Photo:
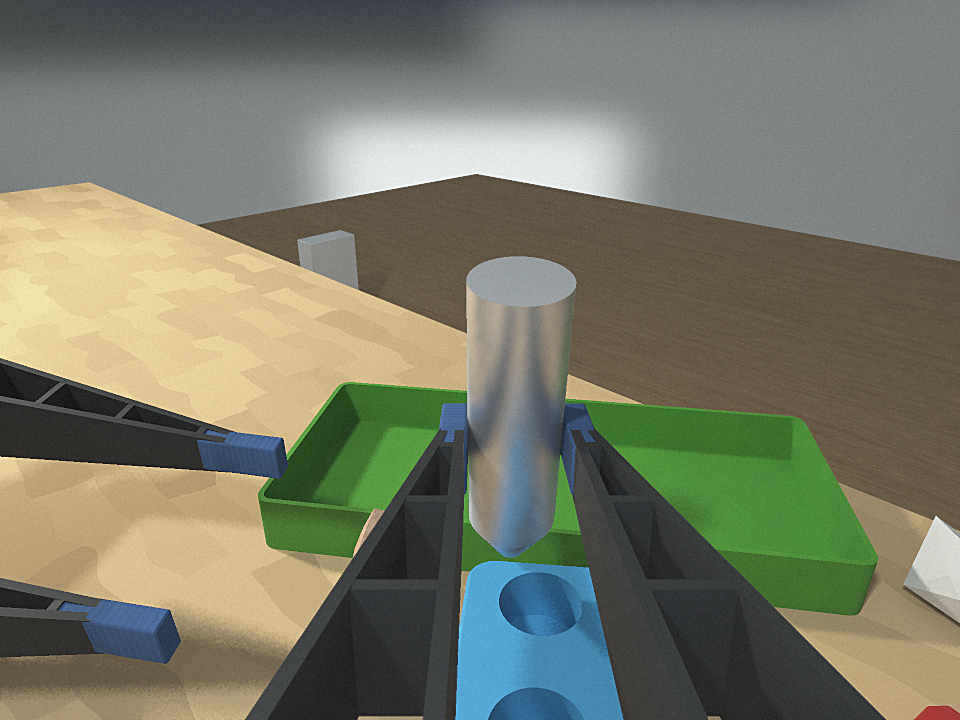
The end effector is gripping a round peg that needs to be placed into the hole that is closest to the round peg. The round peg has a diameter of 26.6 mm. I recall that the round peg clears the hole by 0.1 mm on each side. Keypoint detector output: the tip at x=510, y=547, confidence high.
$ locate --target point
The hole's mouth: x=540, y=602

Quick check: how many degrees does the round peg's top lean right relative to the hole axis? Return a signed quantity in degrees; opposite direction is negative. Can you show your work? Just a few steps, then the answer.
Tip at x=510, y=547
50 mm back along its center line: x=515, y=427
If it were straight, that would be at x=513, y=413
The difference has a component of 2.5 px right
At about 3.5 px/mm, that's 2.5 / 3.5 = 0.7 mm
Its top leans asin(0.7 / 50) = 1° that way, so its tip points left
Final answer: 1
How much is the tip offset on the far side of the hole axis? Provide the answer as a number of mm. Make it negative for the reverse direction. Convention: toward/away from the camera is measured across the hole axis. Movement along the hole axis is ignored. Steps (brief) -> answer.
Tip at x=510, y=547, hole at x=540, y=602
Gap along the axis ≈ 15.3 mm
Pushed straight in, it lands at x=509, y=583
Its miss has a component of 17.1 px away from the camera
Scale that way ≈ 2.28 px/mm
Offset = 17.1 / 2.28 = 7.5 mm
Final answer: 7.5
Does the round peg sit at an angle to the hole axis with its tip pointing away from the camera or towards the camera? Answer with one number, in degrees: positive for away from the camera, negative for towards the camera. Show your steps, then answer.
If it were straight, the round peg would be seen about 48° from end-on
It's seen about 40° from end-on
Its top leans 48 - 40 = 8° towards the camera, so its tip points away from the camera
Final answer: 8
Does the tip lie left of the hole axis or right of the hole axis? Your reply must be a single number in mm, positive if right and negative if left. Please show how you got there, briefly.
Tip at x=510, y=547, hole at x=540, y=602
Gap along the axis ≈ 15.3 mm
Pushed straight in, it lands at x=509, y=583
Its miss has a component of 32.2 px left
Scale that way ≈ 3.06 px/mm
Offset = 32.2 / 3.06 = 10.5 mm
Final answer: -10.5
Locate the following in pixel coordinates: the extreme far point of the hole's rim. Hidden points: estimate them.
x=540, y=572
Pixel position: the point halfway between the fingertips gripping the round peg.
x=513, y=424
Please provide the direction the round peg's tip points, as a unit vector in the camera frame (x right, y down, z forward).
[0.00, 0.83, 0.56]
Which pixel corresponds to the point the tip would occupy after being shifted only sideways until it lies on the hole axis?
x=542, y=565
